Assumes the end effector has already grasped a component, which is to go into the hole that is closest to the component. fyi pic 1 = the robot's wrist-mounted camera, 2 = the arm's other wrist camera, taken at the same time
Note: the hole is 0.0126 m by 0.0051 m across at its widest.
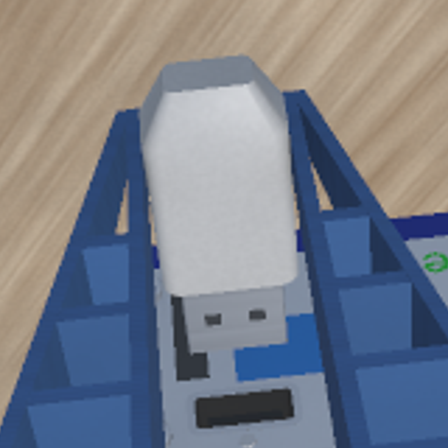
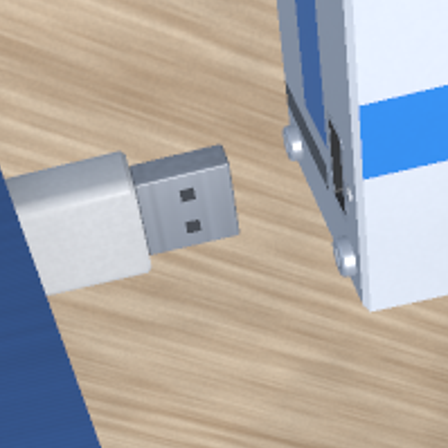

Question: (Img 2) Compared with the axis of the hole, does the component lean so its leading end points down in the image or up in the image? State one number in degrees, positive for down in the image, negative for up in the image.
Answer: 0
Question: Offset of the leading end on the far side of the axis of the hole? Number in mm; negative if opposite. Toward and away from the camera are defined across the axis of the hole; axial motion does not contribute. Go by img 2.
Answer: 0.1
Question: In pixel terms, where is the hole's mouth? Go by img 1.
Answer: [244, 408]
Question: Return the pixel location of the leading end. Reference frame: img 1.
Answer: [237, 336]
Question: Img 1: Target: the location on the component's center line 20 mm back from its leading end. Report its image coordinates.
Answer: [223, 216]
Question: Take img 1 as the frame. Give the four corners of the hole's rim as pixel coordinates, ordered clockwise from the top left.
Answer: [194, 398], [290, 387], [295, 418], [196, 429]
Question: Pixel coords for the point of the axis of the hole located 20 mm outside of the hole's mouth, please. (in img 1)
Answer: [231, 300]
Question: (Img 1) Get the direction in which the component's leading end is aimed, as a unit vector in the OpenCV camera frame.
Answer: [0.09, 0.76, 0.64]
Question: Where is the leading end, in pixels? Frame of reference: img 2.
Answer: [231, 189]
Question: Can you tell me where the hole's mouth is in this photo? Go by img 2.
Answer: [337, 167]
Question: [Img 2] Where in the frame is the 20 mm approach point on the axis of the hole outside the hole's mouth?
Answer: [180, 203]
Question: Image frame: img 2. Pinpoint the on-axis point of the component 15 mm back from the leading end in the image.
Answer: [115, 216]
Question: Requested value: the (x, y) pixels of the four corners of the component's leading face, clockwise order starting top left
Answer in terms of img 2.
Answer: [221, 142], [229, 163], [240, 235], [232, 214]
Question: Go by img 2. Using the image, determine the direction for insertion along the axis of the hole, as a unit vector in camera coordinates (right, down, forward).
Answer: [0.97, -0.23, -0.11]
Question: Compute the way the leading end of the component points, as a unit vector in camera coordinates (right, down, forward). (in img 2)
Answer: [0.97, -0.23, -0.11]
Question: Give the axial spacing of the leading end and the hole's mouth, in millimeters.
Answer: 13.4 mm
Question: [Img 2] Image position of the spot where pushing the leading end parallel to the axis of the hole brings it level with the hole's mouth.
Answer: [336, 165]
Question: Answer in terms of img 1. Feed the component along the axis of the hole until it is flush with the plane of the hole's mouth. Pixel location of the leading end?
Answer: [245, 406]
